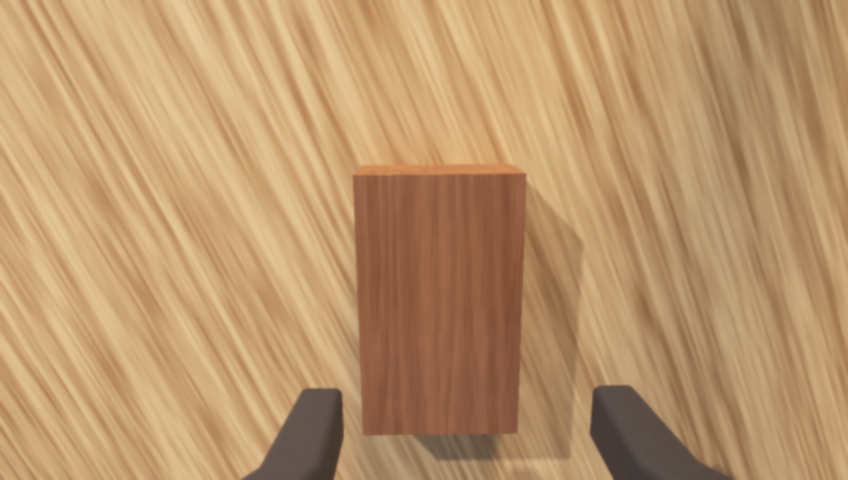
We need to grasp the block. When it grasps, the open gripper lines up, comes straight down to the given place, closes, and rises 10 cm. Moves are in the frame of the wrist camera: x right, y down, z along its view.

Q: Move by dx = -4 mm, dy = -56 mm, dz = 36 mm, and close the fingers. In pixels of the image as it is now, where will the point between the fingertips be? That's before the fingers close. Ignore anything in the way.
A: (442, 178)

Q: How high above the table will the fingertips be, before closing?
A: 13 mm

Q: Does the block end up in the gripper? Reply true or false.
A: true
